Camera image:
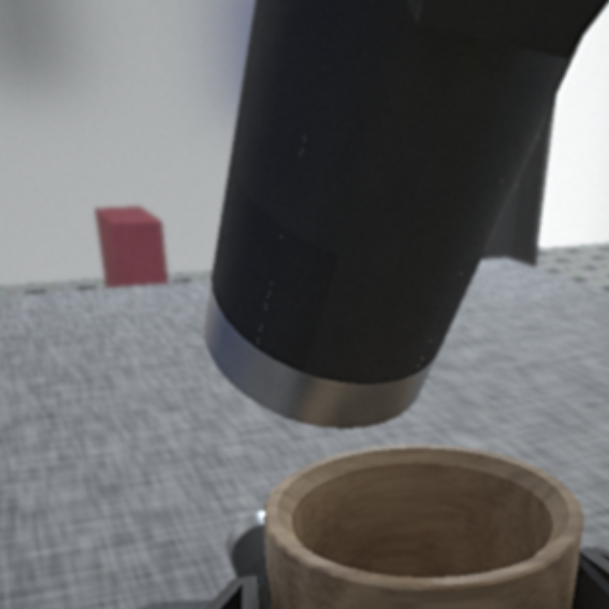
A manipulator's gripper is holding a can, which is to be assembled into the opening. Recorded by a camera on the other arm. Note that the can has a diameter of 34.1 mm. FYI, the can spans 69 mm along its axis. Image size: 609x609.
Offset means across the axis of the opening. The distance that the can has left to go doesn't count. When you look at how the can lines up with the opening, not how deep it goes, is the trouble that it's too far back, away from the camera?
Yes

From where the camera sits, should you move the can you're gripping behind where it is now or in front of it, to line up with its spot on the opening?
In front

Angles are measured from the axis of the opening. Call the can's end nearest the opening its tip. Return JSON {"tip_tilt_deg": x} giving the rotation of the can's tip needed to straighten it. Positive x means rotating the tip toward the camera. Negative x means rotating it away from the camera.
{"tip_tilt_deg": 23}

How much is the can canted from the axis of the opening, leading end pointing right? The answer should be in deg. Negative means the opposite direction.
-17

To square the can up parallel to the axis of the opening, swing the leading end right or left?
Right

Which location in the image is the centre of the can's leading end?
x=314, y=356

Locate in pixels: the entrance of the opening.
x=420, y=503

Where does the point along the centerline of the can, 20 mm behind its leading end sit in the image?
x=349, y=239

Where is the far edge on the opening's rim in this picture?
x=414, y=452

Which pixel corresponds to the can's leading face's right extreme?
x=407, y=377

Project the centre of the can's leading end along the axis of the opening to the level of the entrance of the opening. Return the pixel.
x=318, y=464

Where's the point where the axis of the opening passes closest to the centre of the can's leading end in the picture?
x=424, y=385
